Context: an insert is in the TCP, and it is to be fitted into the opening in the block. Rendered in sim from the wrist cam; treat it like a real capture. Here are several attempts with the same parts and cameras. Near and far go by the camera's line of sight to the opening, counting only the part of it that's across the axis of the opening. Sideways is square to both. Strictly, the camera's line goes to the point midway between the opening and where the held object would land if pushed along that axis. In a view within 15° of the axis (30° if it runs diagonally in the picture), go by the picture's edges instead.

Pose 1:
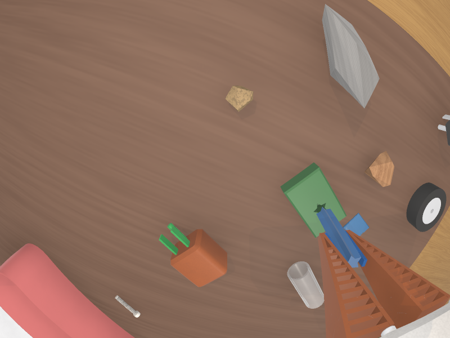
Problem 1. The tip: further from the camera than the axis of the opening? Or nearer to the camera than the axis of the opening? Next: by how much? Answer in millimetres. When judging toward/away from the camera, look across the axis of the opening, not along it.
Nearer, 4.6 mm

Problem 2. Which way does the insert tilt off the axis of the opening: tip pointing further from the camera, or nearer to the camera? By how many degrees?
Further, 4 deg

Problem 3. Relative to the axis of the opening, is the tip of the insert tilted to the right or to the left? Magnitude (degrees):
Right, 3 deg

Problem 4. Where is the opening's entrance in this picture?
(320, 209)

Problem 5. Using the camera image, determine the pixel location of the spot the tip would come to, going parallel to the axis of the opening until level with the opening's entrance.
(317, 205)

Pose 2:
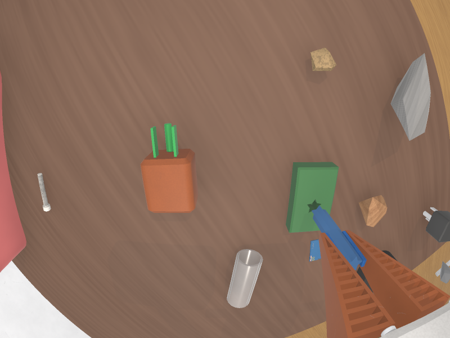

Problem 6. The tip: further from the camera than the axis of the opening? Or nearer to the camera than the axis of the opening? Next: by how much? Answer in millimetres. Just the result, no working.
0.0 mm

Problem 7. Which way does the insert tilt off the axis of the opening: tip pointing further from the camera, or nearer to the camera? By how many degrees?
0 deg

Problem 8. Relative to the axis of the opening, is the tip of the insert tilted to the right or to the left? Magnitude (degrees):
0 deg

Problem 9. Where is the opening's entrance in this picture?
(314, 206)

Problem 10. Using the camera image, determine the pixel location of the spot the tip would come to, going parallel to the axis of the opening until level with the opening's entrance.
(314, 206)

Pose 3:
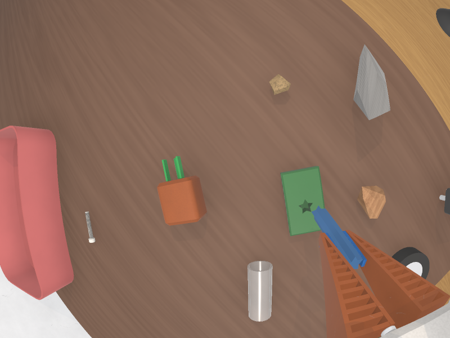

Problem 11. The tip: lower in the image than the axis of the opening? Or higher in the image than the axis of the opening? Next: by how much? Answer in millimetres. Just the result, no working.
Higher, 1.1 mm

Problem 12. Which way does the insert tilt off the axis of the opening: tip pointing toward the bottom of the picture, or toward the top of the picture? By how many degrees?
Up, 17 deg

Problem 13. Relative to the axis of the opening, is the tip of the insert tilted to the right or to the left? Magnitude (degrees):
Left, 11 deg

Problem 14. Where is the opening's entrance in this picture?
(306, 206)

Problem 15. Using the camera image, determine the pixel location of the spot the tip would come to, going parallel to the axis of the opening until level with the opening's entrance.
(312, 205)

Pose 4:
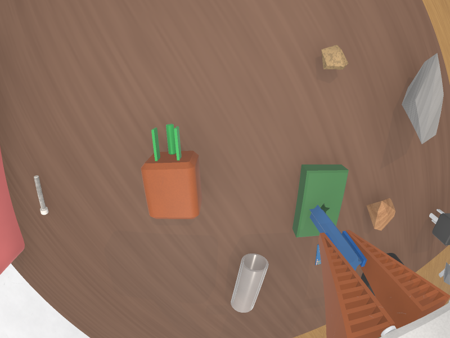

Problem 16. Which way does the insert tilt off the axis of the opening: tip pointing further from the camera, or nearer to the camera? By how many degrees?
Nearer, 2 deg

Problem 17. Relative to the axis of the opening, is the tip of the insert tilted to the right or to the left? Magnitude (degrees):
Left, 2 deg

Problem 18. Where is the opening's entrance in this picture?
(322, 210)

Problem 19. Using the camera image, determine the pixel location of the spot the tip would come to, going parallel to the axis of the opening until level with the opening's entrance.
(315, 211)
